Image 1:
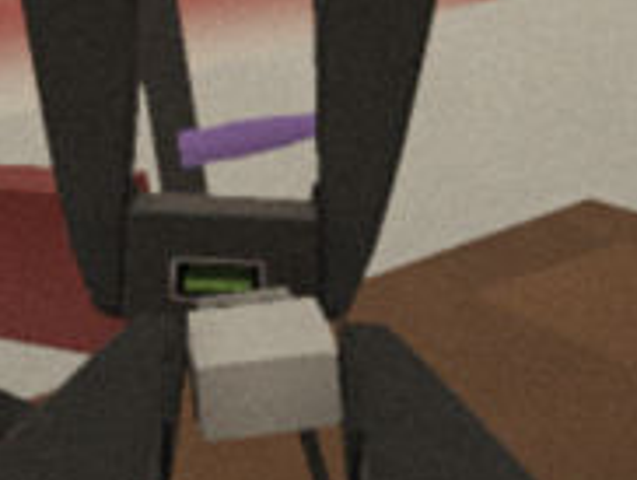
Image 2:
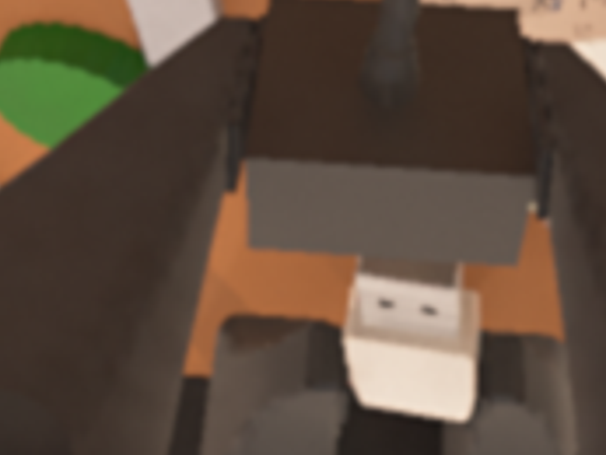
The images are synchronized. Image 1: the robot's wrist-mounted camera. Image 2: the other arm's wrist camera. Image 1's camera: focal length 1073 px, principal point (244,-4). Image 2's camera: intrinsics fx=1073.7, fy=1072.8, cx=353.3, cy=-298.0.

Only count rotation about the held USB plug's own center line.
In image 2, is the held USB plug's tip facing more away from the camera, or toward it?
Toward

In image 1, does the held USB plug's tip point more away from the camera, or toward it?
Away

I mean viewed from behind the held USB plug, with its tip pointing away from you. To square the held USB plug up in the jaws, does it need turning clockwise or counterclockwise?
Clockwise

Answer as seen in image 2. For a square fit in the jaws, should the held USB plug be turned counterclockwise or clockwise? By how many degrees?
Counterclockwise, 7.7 degrees

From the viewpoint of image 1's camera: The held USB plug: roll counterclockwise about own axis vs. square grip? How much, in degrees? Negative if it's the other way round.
7.7
